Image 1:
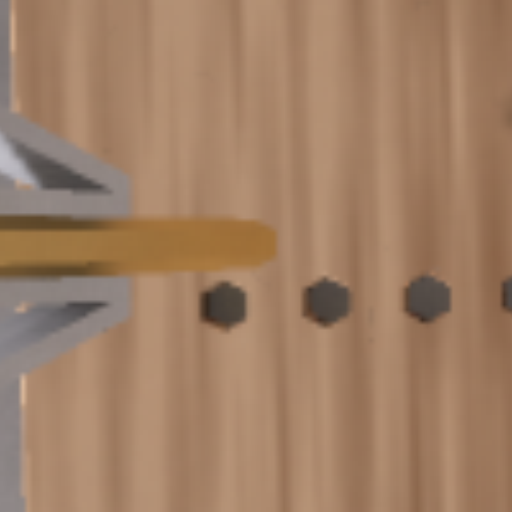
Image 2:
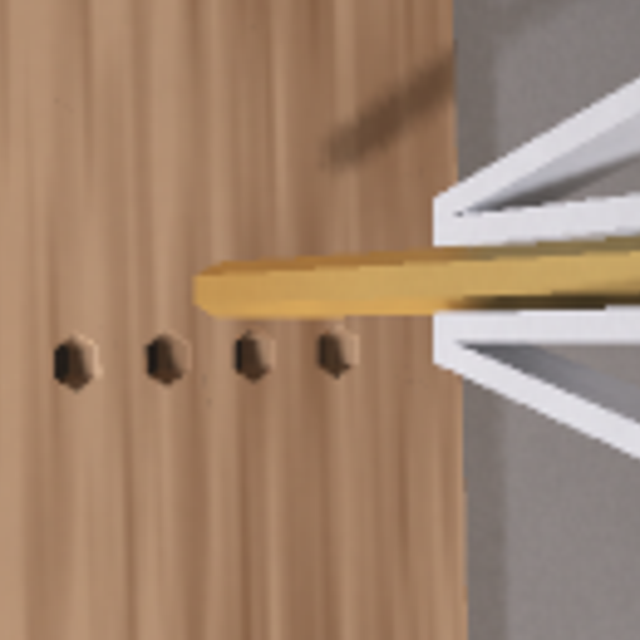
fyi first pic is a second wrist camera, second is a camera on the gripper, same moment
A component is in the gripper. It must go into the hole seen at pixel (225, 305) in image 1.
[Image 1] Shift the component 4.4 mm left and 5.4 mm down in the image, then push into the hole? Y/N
No. Tilt the component's tail end 9° right, pivoting on its leading end. Then make that move, and push it straight in.
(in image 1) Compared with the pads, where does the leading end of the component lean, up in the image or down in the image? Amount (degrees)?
0°
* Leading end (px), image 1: [256, 243]
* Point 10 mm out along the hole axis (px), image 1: [204, 309]
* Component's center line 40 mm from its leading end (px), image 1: [60, 246]
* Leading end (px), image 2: [215, 290]
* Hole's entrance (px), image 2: [76, 362]
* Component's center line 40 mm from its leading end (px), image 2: [539, 277]
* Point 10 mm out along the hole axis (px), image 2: [149, 364]
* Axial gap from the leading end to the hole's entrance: 12.1 mm
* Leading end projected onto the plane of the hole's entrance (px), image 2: [124, 293]
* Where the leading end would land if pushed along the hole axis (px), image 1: [278, 243]
